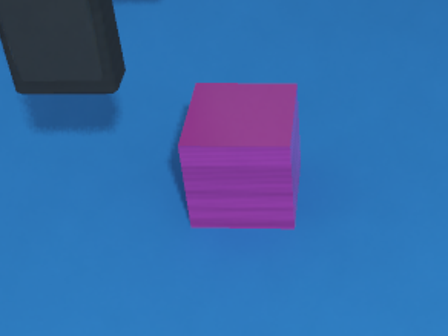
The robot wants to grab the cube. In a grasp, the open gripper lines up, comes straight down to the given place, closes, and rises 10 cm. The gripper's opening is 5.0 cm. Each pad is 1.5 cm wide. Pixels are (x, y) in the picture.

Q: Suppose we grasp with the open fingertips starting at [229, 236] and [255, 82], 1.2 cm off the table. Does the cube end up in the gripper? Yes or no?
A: Yes
